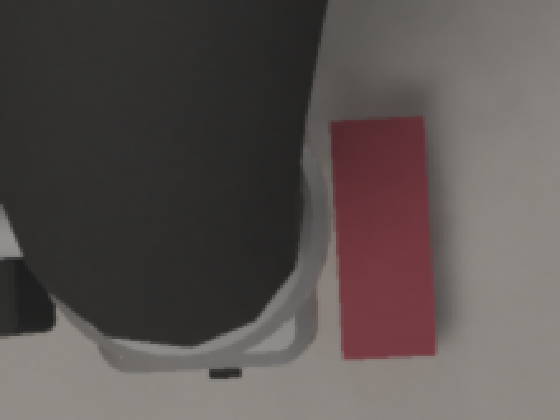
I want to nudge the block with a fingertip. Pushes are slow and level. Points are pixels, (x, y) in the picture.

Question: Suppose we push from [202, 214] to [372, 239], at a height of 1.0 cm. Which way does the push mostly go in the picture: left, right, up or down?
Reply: right

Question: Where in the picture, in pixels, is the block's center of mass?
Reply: [383, 238]

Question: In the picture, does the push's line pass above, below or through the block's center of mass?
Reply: Through it

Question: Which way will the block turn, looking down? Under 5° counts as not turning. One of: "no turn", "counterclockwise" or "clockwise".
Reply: no turn
